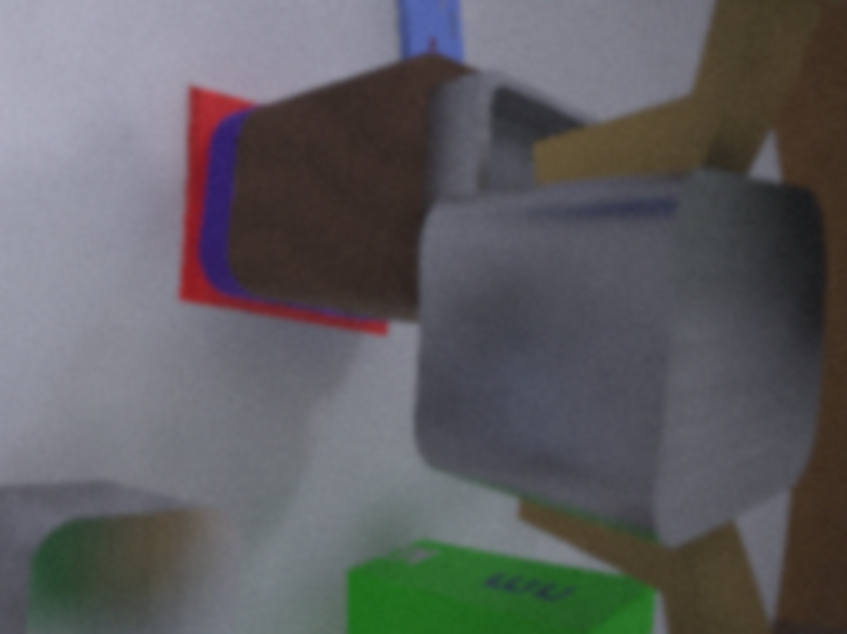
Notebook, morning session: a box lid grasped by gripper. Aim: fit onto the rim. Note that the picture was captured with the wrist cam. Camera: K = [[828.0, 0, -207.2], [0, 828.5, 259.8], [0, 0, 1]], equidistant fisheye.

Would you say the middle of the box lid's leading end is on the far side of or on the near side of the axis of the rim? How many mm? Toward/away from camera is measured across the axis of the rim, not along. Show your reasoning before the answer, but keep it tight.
Leading end at [534, 328], rim at [564, 196]
Gap along the axis ≈ 0.9 mm
Pushed straight on, it lands at [529, 327]
Its miss has a component of 35.4 px to the near side
Scale that way ≈ 4.61 px/mm
Offset = 35.4 / 4.61 = 7.7 mm
Answer: near side, 7.7 mm
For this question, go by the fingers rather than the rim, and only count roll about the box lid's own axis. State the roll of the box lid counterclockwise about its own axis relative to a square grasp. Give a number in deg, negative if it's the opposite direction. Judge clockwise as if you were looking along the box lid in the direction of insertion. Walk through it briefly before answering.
Across its leading end, its midline runs from [524, 455] to [535, 198]
Square in the fingers, that would run from [524, 455] to [535, 198]
So it's rolled about 0°
Answer: 0
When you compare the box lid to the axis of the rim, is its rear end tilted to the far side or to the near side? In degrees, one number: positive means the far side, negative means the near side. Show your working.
If it were straight, the box lid would be seen about 53° from end-on
It's seen about 52° from end-on
Its rear end leans 53 - 52 = 1° to the near side, so its leading end points to the far side
Answer: -1
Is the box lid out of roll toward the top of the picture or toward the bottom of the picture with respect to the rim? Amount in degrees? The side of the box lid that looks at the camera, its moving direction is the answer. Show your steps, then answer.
Across its leading end, its midline runs from [524, 455] to [535, 198]
Matched to the rim, that would run from [513, 456] to [546, 200]
So it's rolled about 9° toward the bottom of the picture
Answer: down, 9°
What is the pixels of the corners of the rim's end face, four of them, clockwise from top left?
[478, 61], [632, 137], [624, 312], [470, 270]
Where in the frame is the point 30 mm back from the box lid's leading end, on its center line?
[757, 348]
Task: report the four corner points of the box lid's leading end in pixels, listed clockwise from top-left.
[416, 190], [622, 204], [613, 435], [405, 478]
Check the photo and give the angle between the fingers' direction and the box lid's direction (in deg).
0°
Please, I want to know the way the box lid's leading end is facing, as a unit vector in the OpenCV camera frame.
[0.00, 0.00, 1.00]
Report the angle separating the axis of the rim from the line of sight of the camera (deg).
55°
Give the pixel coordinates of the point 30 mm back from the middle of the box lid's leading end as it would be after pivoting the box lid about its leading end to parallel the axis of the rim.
[759, 346]
